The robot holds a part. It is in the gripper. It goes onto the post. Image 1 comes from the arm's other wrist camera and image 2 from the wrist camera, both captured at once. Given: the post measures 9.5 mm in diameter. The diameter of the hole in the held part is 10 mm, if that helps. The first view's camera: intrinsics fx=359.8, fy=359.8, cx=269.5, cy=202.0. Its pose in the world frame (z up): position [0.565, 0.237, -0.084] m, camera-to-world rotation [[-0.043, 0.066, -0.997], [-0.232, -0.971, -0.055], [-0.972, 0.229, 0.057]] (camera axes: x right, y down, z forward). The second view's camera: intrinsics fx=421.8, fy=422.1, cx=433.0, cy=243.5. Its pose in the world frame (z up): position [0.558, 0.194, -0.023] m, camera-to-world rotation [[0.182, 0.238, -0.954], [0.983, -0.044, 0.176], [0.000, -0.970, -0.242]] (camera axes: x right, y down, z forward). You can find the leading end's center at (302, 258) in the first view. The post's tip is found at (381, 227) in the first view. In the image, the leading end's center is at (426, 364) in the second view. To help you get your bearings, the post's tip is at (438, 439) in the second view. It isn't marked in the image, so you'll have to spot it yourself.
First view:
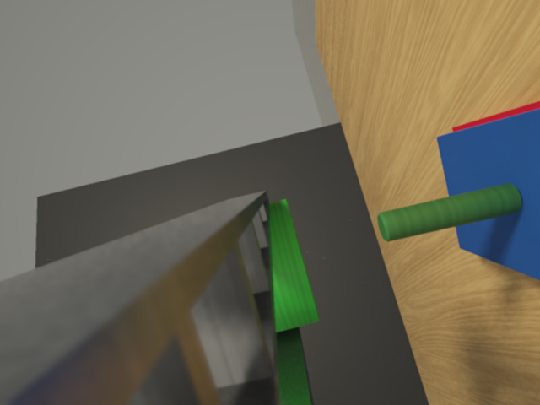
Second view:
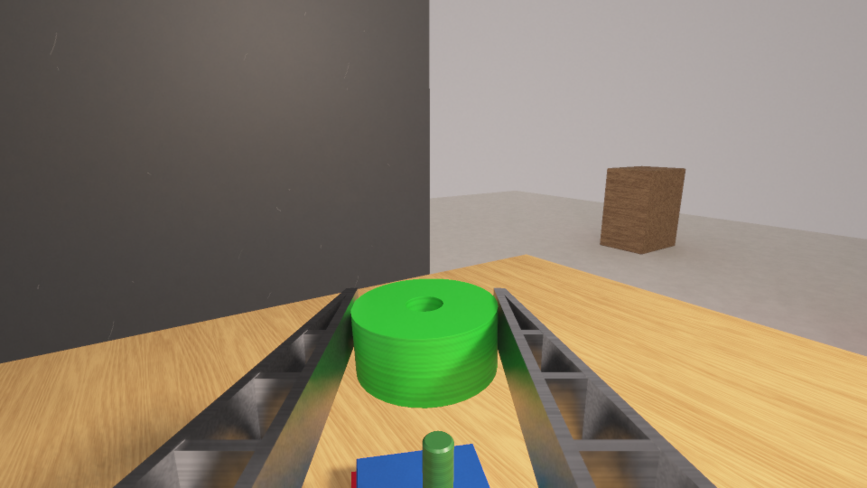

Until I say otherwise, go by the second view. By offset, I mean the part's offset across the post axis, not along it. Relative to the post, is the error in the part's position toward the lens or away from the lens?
Toward the lens
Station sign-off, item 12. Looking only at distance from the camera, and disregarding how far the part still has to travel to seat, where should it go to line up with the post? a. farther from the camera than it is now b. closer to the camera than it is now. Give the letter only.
a
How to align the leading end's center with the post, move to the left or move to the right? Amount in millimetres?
3.2 mm right
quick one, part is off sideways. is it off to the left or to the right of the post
to the left
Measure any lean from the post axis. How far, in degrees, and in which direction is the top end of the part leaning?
1.8° to the left
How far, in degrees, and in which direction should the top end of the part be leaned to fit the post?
1.8° to the right
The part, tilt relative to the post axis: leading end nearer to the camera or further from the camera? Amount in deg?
1.5 degrees further
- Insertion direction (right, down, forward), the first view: [0.97, -0.23, -0.06]
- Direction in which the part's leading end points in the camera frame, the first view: [0.96, -0.26, -0.04]
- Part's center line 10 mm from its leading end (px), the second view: (425, 331)
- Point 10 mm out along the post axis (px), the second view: (438, 410)
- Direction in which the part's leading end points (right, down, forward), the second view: [0.03, 0.96, 0.27]
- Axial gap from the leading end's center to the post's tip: 26.2 mm
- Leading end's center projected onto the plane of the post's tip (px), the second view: (427, 445)
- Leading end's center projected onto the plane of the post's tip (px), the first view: (385, 239)
